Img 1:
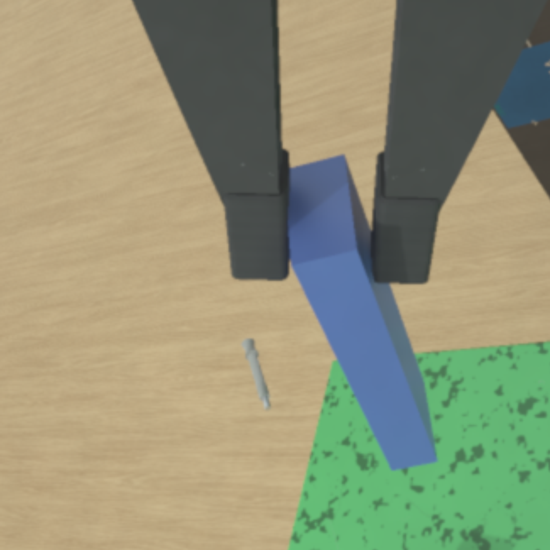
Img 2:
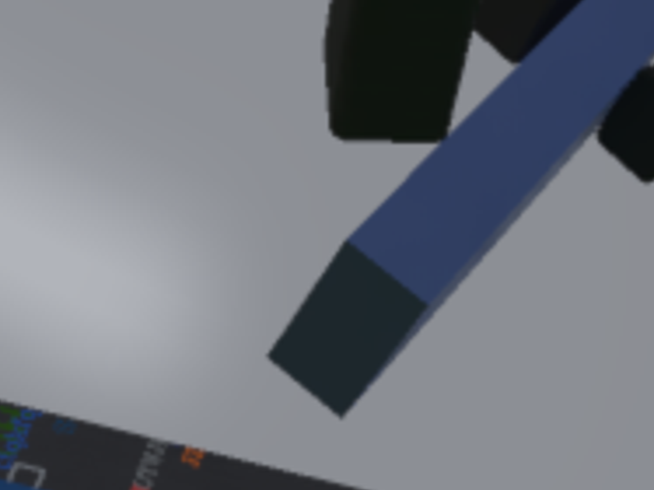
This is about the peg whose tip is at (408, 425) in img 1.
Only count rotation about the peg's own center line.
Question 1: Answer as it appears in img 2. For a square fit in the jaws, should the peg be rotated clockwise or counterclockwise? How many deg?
6° counterclockwise

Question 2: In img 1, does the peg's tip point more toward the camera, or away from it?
away

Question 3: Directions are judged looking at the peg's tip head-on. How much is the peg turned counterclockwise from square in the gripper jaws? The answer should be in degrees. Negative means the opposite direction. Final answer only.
-6

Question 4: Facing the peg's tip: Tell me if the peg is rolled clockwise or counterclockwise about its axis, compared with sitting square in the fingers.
clockwise
